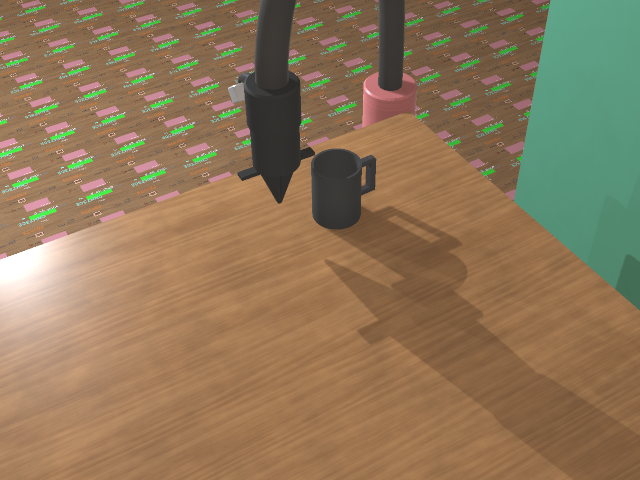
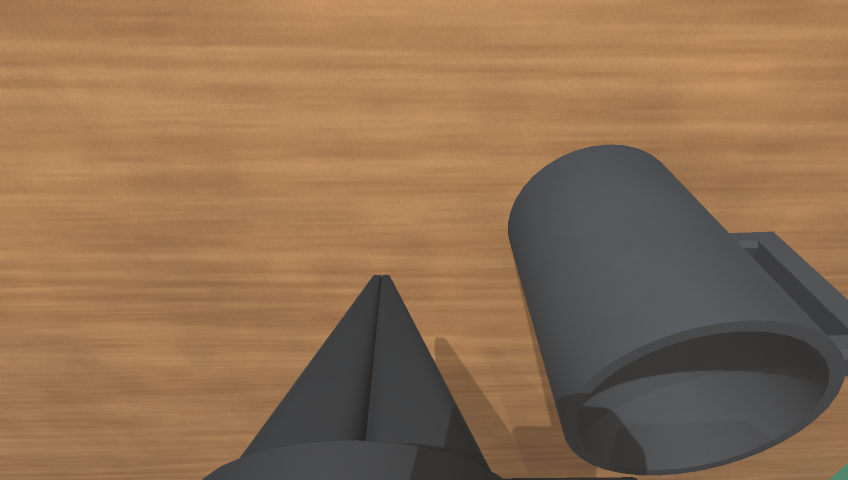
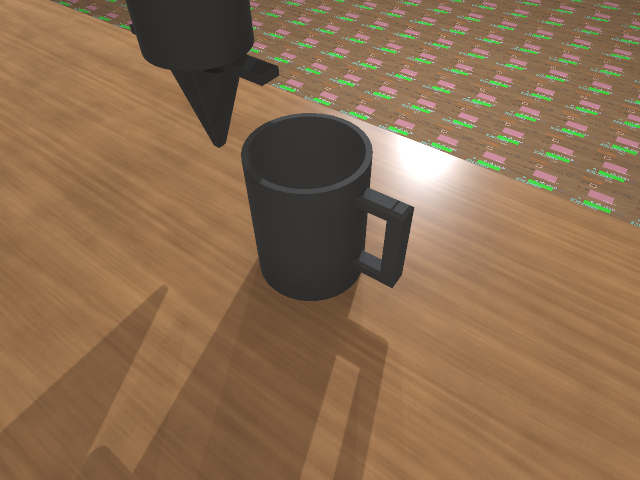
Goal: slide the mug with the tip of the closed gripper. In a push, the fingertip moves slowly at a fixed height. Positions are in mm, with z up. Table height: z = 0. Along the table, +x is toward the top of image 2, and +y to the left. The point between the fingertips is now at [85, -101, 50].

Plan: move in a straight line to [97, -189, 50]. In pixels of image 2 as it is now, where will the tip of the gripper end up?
[668, 249]

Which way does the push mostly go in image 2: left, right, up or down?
right

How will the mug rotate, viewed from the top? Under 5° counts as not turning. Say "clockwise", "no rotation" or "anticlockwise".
clockwise

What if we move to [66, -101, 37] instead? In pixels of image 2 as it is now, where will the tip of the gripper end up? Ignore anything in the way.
[387, 296]

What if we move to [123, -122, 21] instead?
[446, 131]
